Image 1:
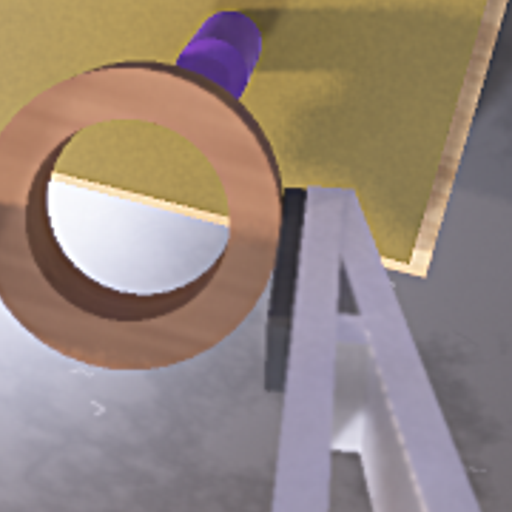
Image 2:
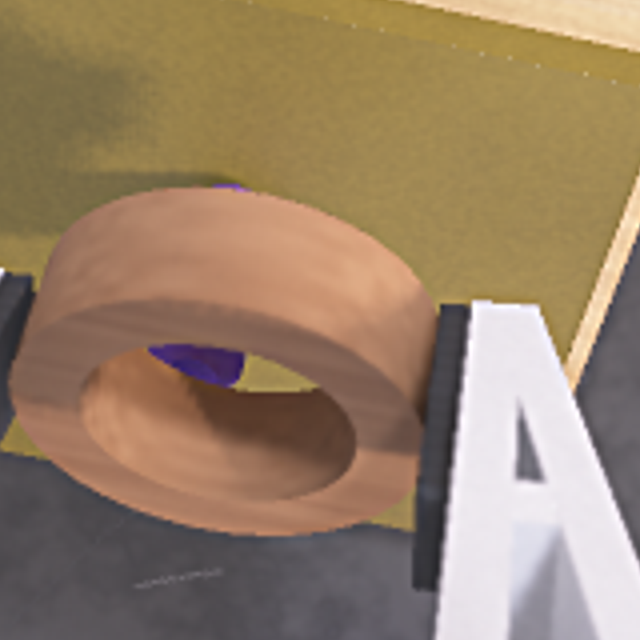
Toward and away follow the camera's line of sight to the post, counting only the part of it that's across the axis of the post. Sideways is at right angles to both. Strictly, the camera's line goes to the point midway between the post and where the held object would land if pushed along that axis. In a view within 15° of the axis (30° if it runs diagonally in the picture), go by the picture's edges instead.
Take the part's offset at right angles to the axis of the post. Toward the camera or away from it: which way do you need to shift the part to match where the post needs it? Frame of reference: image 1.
Toward
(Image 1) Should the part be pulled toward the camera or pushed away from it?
pulled
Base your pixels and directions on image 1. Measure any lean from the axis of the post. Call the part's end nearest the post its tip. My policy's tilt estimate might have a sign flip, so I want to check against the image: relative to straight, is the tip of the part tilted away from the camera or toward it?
The tip is tilted away from the camera.
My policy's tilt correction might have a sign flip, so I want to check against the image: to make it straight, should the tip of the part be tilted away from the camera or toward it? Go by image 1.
The tip should be tilted toward the camera.
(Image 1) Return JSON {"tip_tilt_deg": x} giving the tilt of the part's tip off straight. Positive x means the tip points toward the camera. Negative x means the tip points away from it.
{"tip_tilt_deg": -8}
